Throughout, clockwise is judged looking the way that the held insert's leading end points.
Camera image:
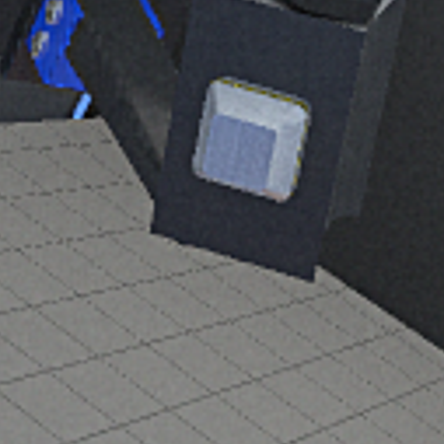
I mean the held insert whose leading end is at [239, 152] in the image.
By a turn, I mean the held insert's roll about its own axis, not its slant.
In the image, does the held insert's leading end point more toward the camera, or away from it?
Toward
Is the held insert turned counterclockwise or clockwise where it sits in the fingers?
Clockwise
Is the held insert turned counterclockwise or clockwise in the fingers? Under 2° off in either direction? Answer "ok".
Clockwise
